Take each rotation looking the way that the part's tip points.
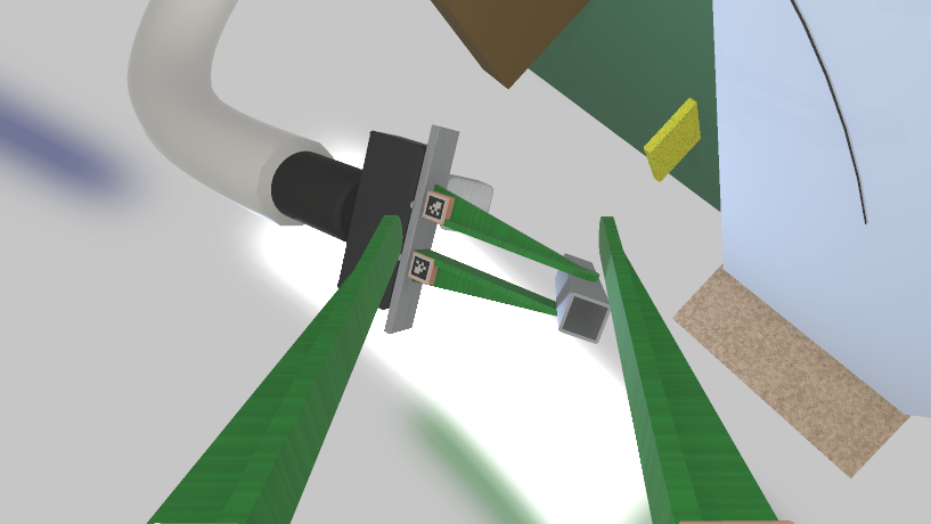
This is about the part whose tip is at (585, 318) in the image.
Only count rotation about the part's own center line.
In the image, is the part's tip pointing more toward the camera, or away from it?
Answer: toward
